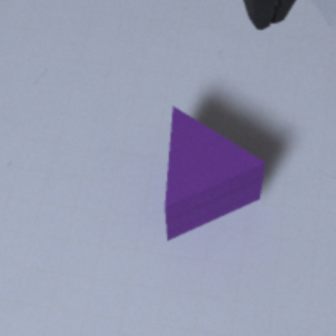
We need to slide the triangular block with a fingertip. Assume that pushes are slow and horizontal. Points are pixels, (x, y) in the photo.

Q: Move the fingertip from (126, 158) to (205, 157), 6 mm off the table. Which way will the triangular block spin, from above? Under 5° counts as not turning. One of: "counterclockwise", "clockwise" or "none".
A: clockwise
